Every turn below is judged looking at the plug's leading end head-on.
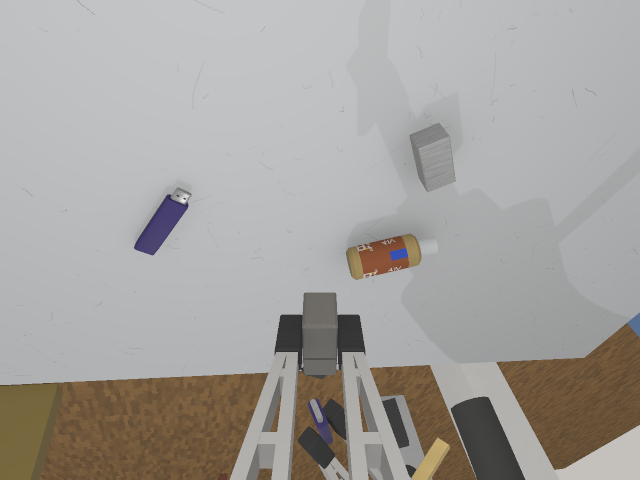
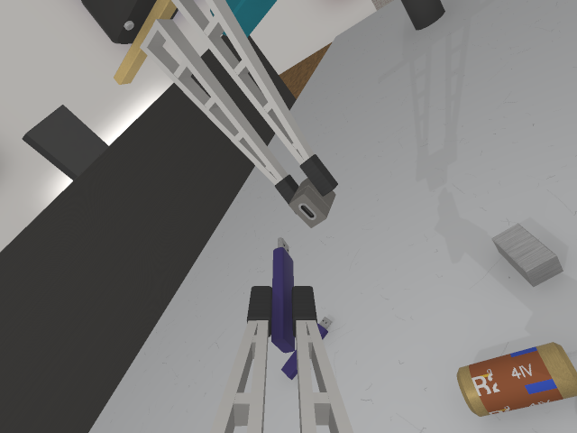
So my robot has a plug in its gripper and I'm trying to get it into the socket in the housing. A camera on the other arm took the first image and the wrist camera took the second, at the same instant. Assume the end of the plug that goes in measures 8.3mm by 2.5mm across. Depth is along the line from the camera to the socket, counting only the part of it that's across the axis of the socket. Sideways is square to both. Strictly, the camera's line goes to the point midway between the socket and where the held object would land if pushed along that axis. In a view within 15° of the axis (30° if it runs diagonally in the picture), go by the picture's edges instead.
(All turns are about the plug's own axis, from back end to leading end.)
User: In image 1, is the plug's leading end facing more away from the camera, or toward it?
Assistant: toward

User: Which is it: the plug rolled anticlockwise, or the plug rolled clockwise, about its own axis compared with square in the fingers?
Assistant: clockwise

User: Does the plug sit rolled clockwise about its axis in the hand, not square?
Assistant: yes
